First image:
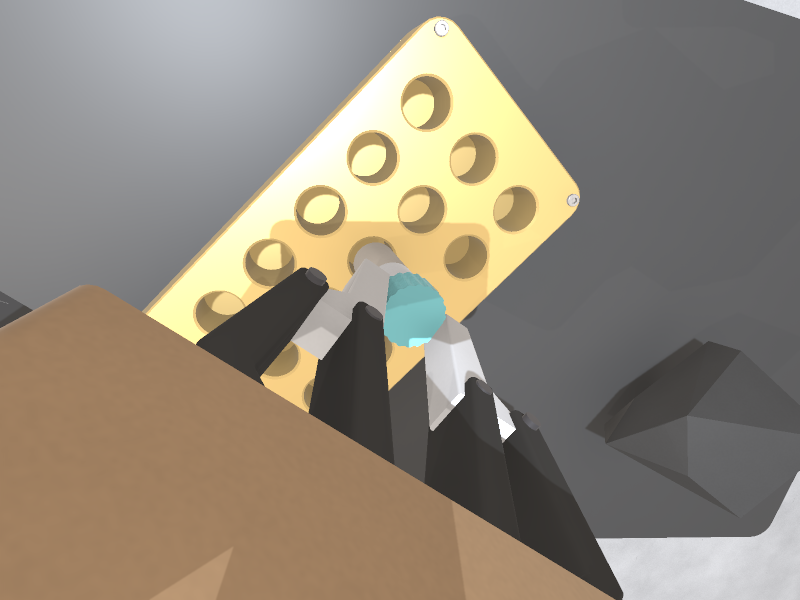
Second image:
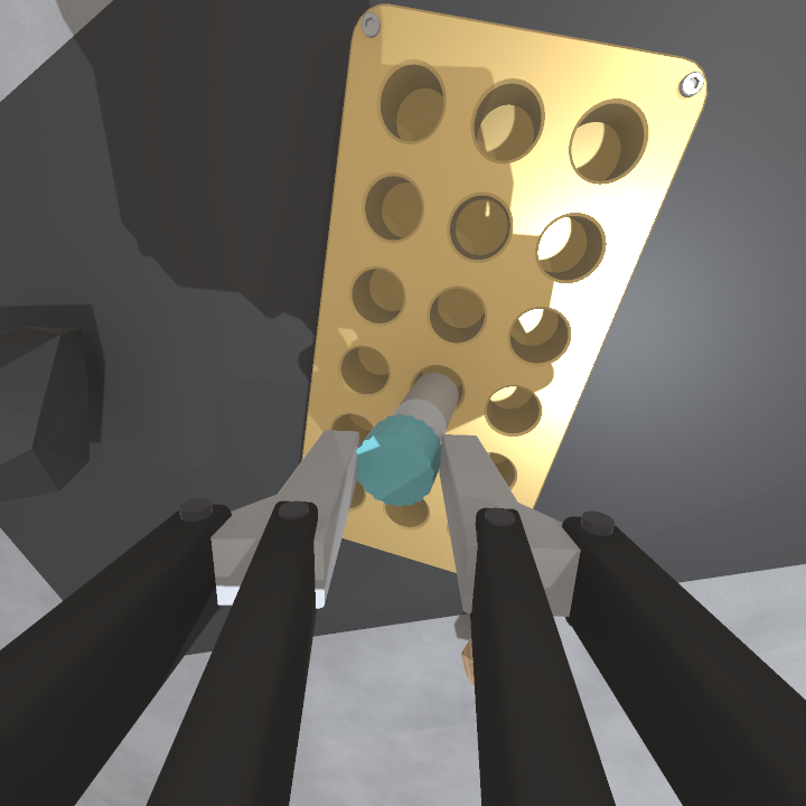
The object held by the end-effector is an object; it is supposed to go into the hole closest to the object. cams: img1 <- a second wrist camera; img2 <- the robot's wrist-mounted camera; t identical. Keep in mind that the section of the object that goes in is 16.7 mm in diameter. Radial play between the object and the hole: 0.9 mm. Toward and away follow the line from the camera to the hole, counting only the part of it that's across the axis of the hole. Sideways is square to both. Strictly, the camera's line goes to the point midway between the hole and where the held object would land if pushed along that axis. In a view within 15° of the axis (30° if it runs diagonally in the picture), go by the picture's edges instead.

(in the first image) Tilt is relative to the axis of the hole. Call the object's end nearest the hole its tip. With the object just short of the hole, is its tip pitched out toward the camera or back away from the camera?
Out toward the camera
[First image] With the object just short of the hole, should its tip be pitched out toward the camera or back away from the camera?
Back away from the camera
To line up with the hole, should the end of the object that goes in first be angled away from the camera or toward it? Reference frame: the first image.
away
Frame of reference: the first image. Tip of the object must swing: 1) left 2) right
2
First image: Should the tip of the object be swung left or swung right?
It should be swung right.
